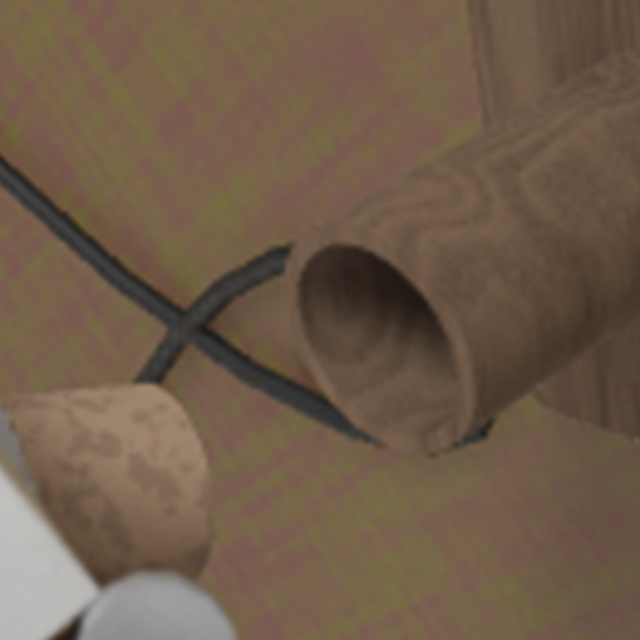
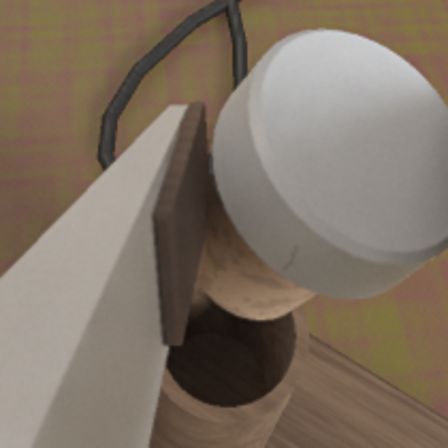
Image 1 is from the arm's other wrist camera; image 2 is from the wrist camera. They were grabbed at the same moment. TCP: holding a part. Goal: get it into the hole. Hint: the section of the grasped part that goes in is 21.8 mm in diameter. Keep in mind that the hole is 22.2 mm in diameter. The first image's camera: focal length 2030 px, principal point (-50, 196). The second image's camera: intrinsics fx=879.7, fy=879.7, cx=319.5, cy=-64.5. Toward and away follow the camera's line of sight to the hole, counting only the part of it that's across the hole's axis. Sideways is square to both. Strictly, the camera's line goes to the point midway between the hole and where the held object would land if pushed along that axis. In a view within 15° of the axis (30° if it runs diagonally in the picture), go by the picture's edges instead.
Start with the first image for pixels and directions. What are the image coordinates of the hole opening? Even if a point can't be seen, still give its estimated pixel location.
(375, 340)
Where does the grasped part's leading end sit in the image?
(157, 485)
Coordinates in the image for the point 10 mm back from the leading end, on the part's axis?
(67, 503)
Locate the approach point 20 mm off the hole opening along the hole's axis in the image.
(236, 427)
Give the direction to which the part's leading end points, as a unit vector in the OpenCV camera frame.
[0.90, -0.11, 0.42]
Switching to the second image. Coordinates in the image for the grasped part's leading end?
(251, 244)
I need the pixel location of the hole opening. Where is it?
(228, 333)
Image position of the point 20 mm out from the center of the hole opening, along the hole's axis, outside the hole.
(245, 281)
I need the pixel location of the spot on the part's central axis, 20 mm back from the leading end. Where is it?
(322, 177)
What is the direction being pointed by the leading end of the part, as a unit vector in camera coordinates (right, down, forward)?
[-0.49, 0.63, 0.60]
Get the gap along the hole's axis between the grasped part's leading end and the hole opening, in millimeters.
30.8 mm
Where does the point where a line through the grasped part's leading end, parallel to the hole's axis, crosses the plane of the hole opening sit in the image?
(224, 330)
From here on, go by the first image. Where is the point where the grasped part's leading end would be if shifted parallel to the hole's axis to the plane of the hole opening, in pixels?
(375, 347)
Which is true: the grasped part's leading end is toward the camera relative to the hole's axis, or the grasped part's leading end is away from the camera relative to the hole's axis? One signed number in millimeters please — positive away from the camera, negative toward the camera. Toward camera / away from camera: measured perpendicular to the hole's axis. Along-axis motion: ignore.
+0.6
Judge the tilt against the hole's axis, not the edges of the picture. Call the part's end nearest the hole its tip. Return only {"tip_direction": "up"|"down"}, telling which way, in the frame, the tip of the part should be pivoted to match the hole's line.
{"tip_direction": "up"}
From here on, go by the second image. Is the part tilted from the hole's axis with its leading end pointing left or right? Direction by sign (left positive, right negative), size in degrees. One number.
+17.3
